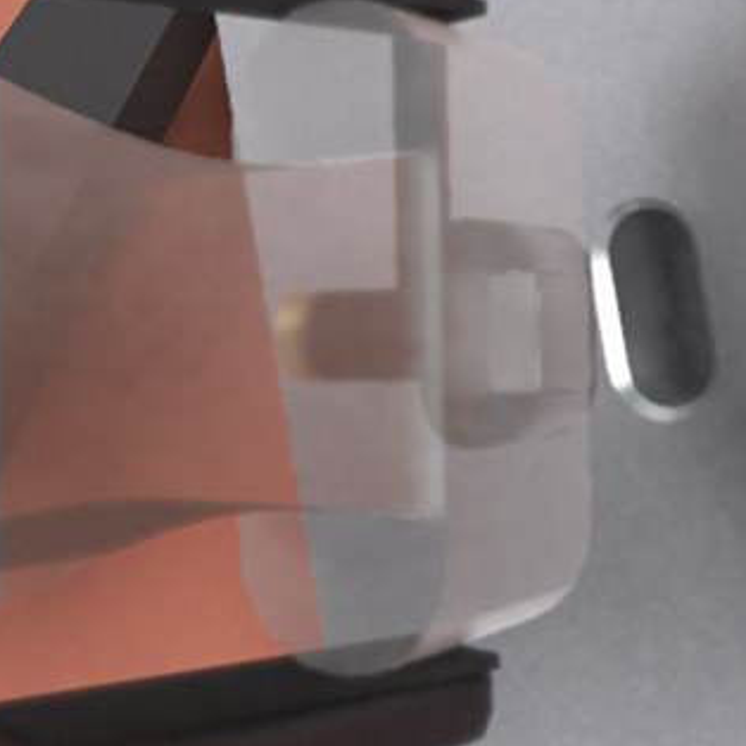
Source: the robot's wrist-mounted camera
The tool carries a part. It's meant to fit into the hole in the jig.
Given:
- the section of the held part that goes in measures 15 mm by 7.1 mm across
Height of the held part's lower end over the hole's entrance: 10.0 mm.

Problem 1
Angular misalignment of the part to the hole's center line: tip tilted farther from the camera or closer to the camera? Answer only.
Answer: farther

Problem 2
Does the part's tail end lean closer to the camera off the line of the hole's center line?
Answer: yes

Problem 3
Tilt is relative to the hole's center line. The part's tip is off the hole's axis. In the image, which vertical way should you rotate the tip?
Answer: Up

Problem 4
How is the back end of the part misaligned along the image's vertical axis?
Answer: Tilted up

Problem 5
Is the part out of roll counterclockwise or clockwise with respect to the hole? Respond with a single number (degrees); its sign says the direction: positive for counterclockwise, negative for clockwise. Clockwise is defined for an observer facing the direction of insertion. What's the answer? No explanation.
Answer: -7

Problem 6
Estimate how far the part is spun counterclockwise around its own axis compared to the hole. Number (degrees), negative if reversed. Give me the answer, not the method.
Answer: -7

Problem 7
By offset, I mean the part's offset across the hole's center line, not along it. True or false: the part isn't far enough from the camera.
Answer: False

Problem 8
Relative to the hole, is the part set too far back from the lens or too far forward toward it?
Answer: Too far back from the lens, 2.6 mm.

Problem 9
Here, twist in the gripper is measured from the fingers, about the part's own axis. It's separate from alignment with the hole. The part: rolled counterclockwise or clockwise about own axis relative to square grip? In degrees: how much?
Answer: 0°

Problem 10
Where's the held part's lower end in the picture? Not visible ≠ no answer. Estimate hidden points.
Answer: (552, 332)

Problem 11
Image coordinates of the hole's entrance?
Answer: (653, 309)

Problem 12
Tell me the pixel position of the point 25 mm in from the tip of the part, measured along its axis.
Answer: (357, 335)

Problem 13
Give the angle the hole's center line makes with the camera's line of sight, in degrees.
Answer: 30

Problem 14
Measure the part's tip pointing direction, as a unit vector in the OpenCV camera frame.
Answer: [0.56, 0.01, 0.83]

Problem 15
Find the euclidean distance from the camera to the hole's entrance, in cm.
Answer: 11.7 cm

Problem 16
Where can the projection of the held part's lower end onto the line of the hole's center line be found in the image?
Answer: (582, 325)
